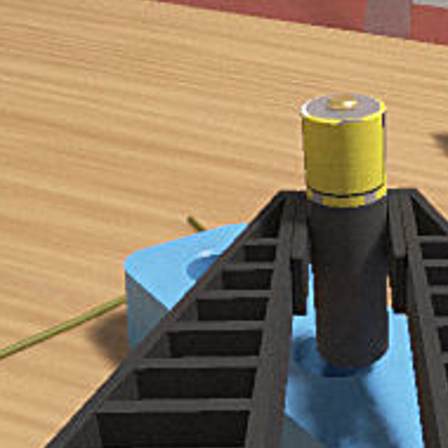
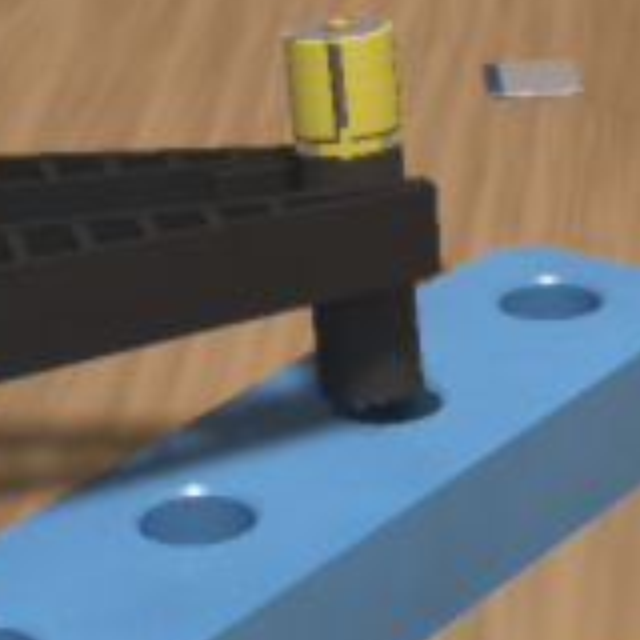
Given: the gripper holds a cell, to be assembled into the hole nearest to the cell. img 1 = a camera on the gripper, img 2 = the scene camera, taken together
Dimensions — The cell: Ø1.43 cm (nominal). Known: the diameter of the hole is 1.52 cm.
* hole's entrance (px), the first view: (332, 351)
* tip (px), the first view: (352, 346)
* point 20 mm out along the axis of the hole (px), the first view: (339, 265)
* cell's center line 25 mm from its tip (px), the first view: (348, 235)
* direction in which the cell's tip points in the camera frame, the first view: [0.04, 0.89, 0.46]
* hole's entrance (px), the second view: (386, 398)
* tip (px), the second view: (371, 389)
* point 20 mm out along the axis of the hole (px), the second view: (380, 264)
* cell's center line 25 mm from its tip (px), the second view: (354, 212)
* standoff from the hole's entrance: 4 mm
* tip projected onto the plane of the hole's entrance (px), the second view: (372, 412)
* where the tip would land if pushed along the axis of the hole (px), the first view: (351, 361)
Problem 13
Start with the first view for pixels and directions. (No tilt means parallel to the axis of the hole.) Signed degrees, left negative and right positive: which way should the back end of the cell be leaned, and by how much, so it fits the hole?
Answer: +7°
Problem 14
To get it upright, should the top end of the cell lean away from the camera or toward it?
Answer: away
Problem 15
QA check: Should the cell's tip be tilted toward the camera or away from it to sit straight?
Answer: The tip should be tilted 2° toward the camera.
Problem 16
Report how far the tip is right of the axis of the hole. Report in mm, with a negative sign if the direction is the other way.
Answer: +4
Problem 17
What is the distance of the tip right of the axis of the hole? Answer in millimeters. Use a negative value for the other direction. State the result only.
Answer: +4
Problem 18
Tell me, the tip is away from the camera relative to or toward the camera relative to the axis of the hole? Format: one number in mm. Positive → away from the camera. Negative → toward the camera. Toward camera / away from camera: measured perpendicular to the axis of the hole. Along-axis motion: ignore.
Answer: -3
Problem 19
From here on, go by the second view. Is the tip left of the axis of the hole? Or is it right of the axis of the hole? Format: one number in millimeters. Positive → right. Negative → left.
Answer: -2
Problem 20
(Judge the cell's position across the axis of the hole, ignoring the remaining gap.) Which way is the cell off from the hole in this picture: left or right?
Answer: left
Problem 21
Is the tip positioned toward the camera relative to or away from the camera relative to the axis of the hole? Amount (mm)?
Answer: toward, 4 mm
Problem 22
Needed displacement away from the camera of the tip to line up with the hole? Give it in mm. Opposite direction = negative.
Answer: +4
